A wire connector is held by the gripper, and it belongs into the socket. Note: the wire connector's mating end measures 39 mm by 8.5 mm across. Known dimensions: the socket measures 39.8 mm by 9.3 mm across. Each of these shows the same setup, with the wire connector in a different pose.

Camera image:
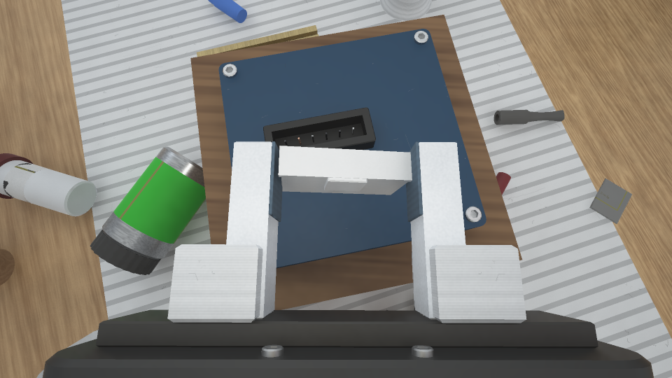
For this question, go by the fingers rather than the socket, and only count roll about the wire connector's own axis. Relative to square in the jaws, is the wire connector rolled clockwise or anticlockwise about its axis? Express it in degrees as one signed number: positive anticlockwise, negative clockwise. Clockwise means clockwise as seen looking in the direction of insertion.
+0.1
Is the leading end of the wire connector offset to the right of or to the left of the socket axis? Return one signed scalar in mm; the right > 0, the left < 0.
+6
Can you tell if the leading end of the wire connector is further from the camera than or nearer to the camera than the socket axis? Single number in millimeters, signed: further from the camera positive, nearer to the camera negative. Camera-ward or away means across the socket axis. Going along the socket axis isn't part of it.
-26
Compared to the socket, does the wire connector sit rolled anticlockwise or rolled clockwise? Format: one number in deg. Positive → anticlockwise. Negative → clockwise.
-11.3
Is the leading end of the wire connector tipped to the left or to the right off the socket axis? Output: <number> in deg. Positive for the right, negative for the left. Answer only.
-8.0

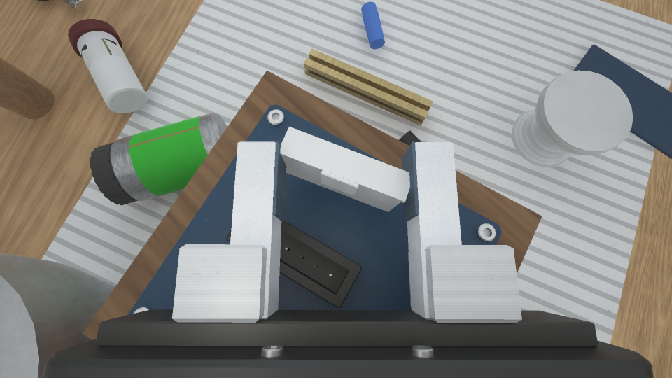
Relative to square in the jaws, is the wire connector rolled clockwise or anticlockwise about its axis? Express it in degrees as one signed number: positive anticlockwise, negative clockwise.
-21.0
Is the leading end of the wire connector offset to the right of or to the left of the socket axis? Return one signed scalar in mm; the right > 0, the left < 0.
+17
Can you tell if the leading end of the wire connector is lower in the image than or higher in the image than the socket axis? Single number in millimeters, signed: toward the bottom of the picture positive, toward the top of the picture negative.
-25
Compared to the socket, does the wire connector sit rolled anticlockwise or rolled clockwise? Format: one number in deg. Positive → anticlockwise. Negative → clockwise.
+8.9
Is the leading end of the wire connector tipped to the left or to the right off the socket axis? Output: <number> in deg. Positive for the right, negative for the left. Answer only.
-3.2

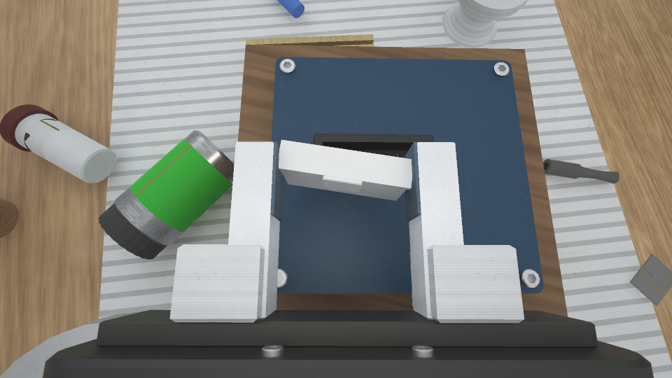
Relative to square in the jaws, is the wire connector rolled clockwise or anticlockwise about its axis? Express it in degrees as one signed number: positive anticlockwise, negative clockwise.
-8.9
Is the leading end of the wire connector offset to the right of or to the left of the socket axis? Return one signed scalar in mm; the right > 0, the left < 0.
-8
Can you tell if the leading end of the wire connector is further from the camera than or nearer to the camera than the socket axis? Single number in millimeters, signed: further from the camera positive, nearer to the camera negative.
-15
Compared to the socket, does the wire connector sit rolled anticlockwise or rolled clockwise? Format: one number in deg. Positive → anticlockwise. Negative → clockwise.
-8.9
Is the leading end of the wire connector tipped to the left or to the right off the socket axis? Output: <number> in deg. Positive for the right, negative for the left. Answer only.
+1.0

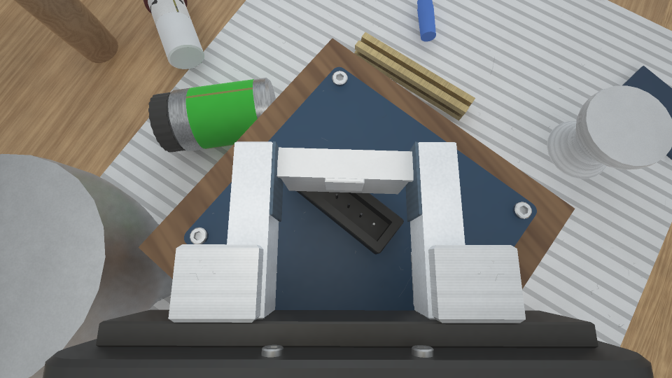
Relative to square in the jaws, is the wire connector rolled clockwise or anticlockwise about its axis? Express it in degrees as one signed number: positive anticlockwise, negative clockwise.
-1.8
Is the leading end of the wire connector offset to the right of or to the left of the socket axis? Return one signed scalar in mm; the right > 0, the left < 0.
0
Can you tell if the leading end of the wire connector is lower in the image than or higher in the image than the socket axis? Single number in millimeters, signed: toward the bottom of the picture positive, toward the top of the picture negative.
-5
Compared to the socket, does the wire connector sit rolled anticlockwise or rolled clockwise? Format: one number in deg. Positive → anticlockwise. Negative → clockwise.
+37.0
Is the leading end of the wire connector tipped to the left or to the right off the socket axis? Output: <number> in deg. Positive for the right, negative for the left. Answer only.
0.0

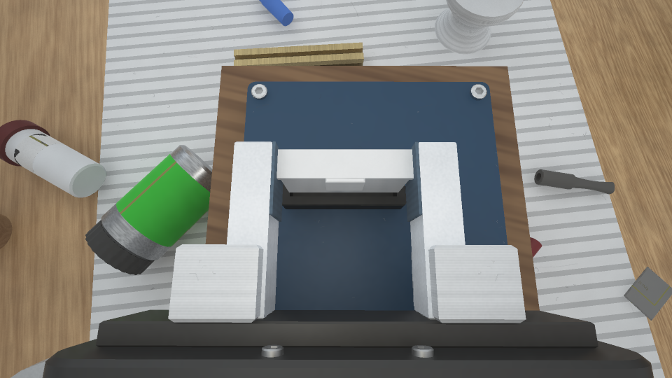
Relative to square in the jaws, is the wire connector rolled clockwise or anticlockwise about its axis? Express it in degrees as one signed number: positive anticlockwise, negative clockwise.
0.0
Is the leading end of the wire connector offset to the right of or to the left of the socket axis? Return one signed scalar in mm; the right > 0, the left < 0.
0
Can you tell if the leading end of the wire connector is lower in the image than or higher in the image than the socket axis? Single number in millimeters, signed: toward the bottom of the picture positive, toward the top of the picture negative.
0
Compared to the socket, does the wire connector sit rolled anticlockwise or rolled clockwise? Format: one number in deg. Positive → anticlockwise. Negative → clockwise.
0.0
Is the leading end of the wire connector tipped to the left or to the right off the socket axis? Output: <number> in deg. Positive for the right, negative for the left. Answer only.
0.0

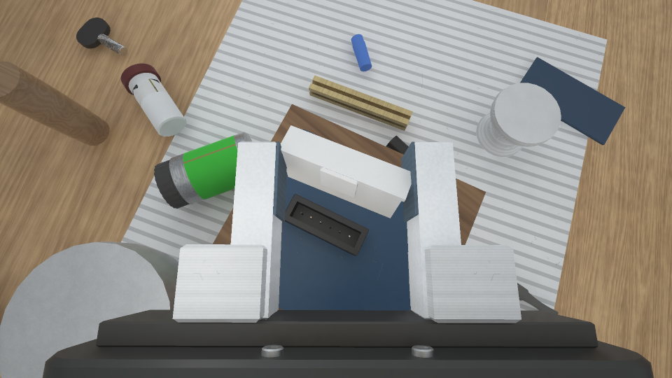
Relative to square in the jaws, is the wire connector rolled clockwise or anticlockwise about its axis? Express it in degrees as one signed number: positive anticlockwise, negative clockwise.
-22.9
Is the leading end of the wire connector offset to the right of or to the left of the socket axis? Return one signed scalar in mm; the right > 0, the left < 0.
+8
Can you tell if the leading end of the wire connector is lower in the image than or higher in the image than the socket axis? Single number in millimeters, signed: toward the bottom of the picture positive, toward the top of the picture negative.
-5
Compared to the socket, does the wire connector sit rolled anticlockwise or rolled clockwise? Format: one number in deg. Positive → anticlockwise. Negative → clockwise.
+3.0
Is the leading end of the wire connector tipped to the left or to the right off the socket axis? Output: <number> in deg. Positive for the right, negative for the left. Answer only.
-1.4

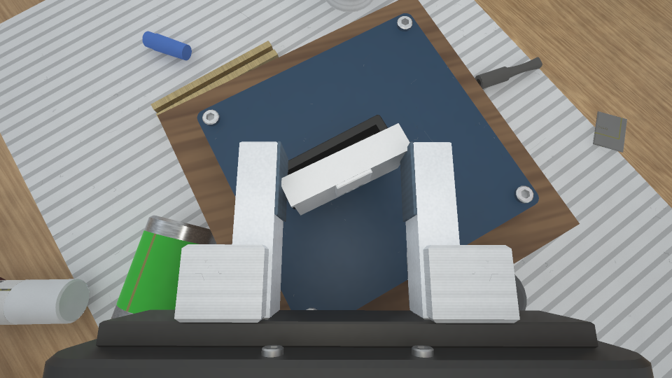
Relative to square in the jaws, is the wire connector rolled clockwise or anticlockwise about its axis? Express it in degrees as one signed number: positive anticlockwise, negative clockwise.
+26.5
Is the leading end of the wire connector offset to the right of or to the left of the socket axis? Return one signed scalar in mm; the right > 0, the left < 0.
+3
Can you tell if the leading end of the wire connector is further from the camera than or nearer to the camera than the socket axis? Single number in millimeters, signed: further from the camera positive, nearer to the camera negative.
-9
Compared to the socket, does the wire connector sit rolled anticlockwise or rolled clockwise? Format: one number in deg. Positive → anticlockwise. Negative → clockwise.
-2.5
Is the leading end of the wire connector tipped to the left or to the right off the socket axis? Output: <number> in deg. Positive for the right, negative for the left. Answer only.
0.0

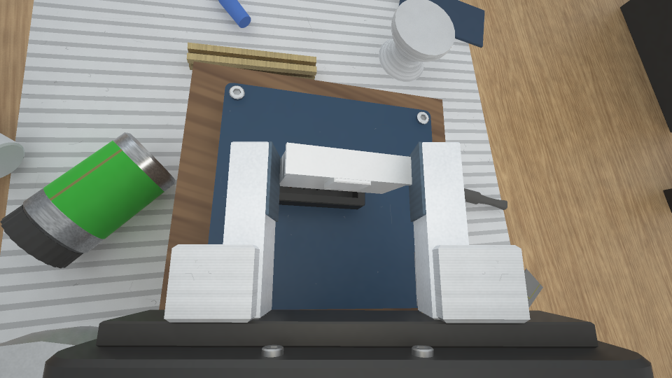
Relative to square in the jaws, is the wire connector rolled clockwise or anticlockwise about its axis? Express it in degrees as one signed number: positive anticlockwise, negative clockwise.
-0.9
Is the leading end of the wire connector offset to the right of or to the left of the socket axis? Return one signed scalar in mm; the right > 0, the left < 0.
+3
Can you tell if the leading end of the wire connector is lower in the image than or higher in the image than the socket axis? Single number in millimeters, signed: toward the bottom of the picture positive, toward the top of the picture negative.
+4
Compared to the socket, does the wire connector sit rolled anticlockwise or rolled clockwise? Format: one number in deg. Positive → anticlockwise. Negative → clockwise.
+0.8
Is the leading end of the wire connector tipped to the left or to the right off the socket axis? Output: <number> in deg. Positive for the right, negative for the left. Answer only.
-3.9
